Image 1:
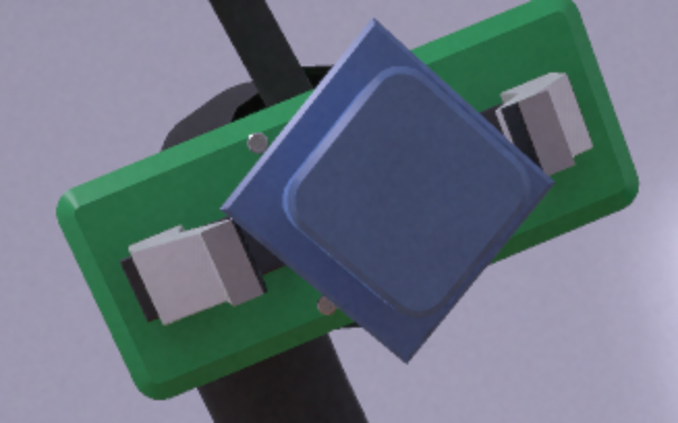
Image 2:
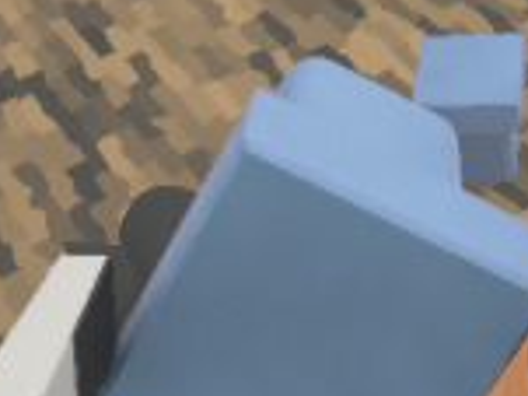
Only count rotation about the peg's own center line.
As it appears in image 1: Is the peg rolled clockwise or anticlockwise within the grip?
anticlockwise
